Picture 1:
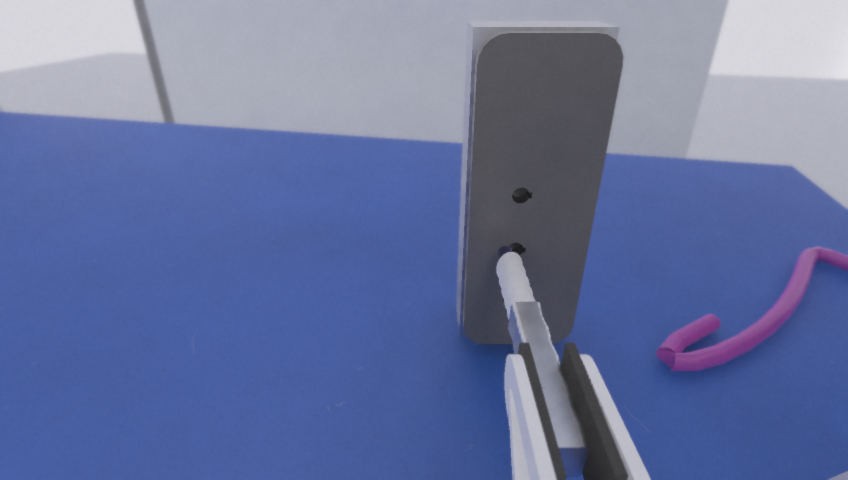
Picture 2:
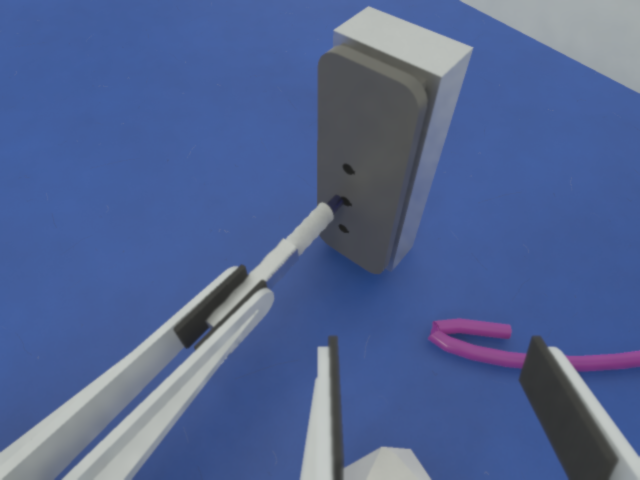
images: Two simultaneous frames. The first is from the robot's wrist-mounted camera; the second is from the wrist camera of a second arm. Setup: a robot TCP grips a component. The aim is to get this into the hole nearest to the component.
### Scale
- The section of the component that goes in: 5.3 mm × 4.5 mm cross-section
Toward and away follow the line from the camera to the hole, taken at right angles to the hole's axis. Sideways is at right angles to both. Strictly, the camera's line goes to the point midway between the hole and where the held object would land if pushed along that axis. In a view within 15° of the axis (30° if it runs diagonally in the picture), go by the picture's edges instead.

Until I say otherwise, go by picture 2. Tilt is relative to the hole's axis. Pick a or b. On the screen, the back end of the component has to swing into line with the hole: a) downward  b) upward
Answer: b
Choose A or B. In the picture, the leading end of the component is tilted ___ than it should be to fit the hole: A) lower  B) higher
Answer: B
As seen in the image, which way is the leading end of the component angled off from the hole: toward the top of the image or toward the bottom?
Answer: top
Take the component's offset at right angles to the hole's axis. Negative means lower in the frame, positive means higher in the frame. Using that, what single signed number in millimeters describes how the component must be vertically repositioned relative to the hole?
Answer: -3 mm
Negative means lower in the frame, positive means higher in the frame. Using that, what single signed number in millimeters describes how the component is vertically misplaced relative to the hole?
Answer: +3 mm
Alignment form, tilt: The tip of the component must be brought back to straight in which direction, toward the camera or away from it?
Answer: The tip must be brought back 2° away from the camera.
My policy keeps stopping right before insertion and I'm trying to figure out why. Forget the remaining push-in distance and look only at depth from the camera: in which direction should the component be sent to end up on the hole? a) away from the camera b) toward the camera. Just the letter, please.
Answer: b
